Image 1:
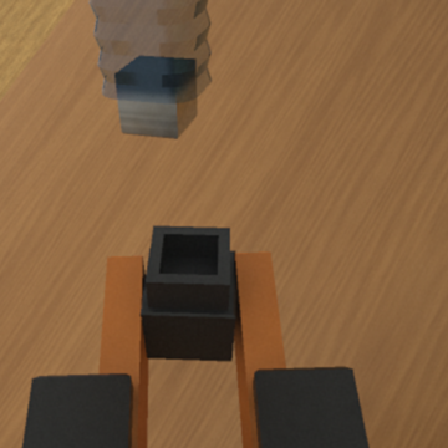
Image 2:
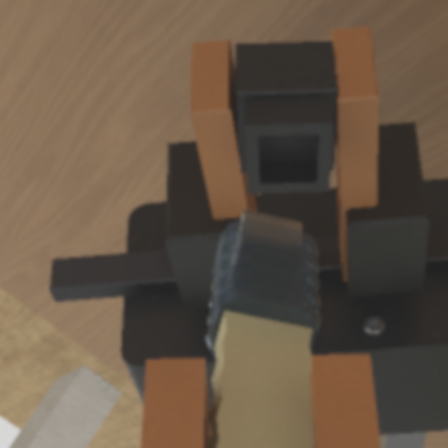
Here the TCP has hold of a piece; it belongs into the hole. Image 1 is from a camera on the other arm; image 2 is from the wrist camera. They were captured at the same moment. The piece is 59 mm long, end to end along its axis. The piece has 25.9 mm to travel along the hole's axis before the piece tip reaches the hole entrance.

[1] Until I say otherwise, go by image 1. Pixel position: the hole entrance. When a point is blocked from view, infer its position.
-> (189, 253)
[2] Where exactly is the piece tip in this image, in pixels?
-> (160, 125)
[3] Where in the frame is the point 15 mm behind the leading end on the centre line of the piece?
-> (153, 30)
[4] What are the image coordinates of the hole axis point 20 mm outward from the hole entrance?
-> (188, 170)
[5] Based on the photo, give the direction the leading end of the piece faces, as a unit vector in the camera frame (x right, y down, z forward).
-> [0.04, 0.76, 0.64]
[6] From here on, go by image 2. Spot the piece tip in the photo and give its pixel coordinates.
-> (265, 238)
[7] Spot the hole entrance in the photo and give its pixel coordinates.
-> (288, 159)
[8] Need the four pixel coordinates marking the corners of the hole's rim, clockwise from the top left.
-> (258, 136), (319, 134), (317, 182), (259, 184)
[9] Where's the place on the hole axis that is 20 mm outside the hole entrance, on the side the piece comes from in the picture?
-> (293, 233)
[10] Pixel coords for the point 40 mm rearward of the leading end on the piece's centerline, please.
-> (261, 403)
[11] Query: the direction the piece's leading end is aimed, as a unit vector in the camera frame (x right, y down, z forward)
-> [0.01, -0.72, 0.70]
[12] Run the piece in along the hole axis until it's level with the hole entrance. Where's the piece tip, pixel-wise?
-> (262, 141)
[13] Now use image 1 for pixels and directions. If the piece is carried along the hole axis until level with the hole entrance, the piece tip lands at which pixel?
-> (167, 237)
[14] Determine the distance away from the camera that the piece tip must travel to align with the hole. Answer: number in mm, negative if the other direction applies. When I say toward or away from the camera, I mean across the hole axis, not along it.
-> -5.0
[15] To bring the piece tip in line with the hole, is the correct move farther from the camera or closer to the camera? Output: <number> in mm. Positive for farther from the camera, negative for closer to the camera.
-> -5.0
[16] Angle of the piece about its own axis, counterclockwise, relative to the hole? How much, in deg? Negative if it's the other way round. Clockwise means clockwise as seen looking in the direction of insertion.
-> -16
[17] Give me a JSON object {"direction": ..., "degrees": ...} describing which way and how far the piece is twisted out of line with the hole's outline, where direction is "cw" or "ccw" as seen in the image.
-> {"direction": "cw", "degrees": 16}
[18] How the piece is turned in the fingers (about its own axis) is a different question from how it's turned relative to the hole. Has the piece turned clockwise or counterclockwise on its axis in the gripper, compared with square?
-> clockwise
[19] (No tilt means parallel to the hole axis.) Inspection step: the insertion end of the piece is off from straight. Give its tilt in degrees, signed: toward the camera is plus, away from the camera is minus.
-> 10°
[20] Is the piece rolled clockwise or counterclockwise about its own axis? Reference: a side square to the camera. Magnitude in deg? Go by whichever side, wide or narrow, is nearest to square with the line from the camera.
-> clockwise, 23 deg
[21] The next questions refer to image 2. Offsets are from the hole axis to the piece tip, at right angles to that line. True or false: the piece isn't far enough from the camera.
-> True
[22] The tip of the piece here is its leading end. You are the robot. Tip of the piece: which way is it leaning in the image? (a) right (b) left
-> a
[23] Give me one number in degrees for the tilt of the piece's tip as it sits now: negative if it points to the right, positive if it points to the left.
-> -2°
